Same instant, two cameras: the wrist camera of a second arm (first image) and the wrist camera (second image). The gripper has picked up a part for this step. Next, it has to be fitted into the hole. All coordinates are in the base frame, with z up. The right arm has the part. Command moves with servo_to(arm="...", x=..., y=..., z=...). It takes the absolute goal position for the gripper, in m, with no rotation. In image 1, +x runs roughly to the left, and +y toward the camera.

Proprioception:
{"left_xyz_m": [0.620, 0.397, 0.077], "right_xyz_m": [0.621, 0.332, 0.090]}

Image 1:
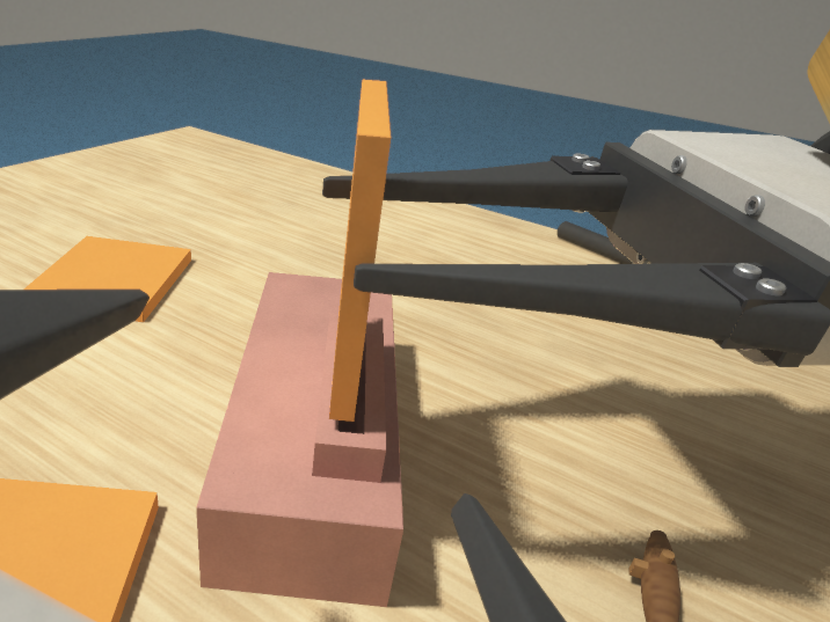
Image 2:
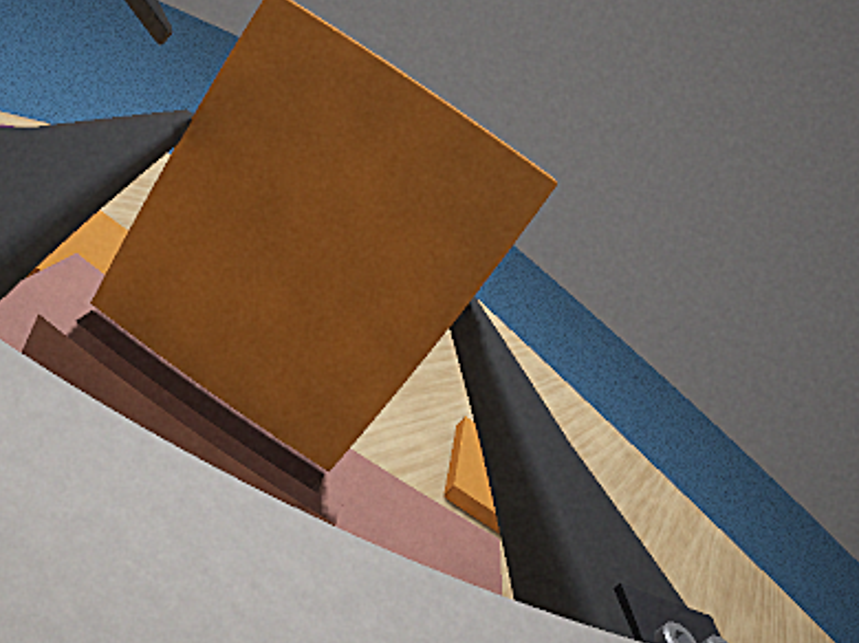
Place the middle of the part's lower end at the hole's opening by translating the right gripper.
servo_to(arm="right", x=0.618, y=0.332, z=0.086)
